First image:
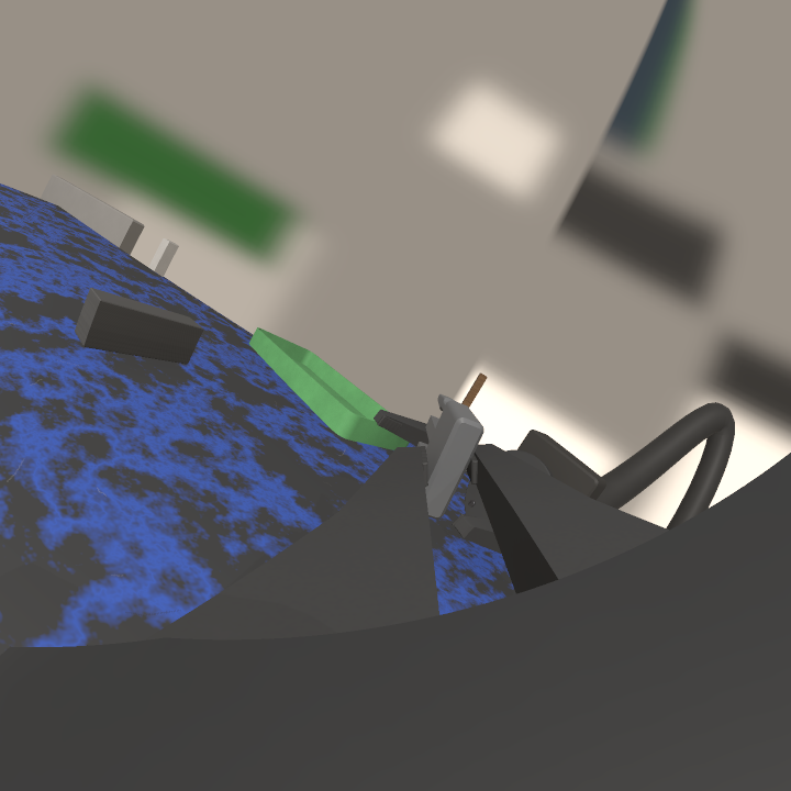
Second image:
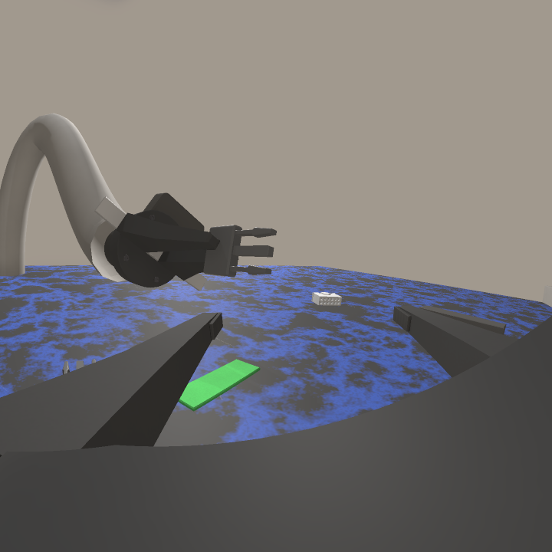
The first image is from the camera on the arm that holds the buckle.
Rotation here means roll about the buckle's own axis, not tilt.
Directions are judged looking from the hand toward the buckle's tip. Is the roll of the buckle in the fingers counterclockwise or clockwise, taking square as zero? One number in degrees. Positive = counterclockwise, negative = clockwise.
-24

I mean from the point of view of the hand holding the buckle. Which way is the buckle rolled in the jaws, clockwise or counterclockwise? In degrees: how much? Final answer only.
Clockwise, 24 degrees

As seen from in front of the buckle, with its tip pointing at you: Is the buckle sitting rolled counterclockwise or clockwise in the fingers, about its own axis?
Counterclockwise
